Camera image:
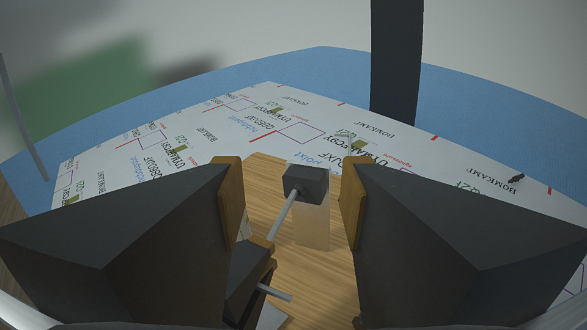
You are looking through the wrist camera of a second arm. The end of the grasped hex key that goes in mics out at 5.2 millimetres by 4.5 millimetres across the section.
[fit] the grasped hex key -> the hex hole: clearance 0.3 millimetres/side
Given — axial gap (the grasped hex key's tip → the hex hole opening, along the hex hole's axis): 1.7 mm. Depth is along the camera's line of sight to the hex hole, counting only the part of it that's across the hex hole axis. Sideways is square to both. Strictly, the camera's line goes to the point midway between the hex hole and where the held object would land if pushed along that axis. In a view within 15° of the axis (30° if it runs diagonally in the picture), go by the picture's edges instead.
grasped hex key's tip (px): (295, 190)
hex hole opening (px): (297, 192)
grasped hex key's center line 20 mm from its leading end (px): (285, 208)
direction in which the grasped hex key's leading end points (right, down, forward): [0.36, -0.62, 0.70]
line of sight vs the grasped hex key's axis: 51°
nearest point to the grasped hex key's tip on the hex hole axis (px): (296, 194)
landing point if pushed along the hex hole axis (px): (295, 189)
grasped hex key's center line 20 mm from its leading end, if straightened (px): (285, 207)
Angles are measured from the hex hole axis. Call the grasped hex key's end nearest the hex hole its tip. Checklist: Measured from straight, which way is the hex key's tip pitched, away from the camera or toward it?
The tip is pitched 5° toward the camera.
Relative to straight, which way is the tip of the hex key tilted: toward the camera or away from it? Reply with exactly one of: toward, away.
toward
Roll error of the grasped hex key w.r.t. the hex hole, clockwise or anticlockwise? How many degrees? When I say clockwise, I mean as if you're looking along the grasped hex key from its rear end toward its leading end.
Can't tell exactly from this view: probably between 42° clockwise and 10° anticlockwise. A closer look or another angle would help.
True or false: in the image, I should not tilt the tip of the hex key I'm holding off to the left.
True
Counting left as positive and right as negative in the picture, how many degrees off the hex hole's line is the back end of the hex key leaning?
-3°
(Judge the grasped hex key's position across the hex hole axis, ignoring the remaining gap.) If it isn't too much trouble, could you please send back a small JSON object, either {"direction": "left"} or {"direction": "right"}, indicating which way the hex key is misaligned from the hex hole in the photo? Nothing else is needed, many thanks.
{"direction": "left"}
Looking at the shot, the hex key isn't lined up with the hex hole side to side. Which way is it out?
Left
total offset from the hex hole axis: 3.3 mm
